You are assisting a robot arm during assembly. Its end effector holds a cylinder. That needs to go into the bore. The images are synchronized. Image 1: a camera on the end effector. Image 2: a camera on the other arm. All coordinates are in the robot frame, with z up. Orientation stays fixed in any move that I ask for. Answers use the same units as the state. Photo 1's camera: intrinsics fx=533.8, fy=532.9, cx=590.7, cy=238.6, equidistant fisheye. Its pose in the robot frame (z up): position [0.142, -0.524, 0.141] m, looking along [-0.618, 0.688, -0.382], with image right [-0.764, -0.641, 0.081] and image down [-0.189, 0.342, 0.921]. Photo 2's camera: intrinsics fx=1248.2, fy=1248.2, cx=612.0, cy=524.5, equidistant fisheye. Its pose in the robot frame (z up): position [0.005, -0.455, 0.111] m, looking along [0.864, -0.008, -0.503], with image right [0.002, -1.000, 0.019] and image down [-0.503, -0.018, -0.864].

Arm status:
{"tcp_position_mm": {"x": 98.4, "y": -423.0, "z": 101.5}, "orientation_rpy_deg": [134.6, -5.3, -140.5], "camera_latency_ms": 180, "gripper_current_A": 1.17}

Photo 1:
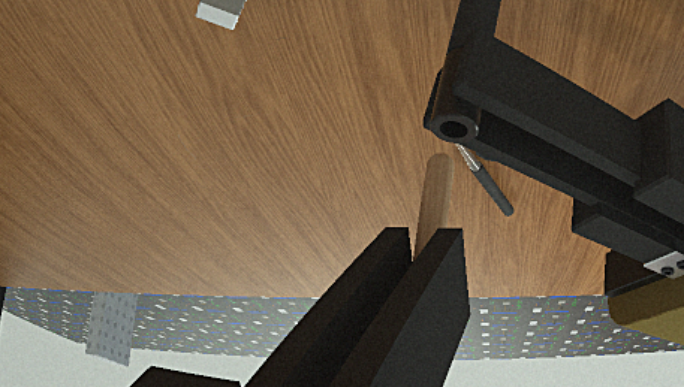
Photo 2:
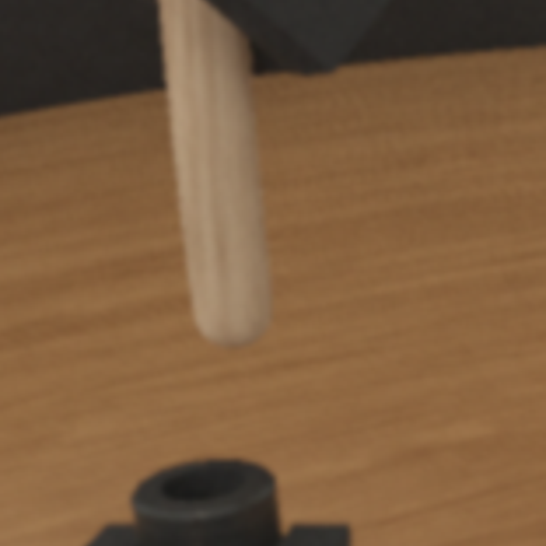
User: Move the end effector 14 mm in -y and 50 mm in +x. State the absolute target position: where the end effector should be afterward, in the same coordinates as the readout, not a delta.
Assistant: {"x": 148.4, "y": -437.0, "z": 101.5}

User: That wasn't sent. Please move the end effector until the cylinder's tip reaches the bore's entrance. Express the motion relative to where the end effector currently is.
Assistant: {"x": -4.2, "y": 3.3, "z": -10.7}
